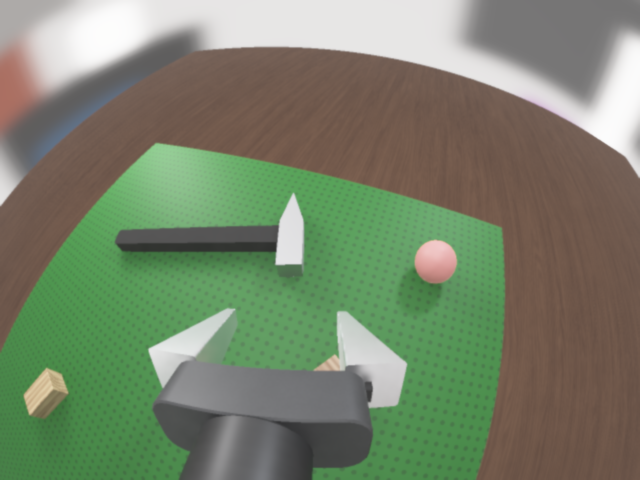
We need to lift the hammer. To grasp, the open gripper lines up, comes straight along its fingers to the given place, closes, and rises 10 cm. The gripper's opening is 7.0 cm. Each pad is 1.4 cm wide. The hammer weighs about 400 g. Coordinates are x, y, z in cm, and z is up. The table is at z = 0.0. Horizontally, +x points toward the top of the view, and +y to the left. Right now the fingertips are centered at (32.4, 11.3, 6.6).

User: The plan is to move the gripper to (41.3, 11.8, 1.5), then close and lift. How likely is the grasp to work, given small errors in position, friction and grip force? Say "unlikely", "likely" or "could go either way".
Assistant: likely
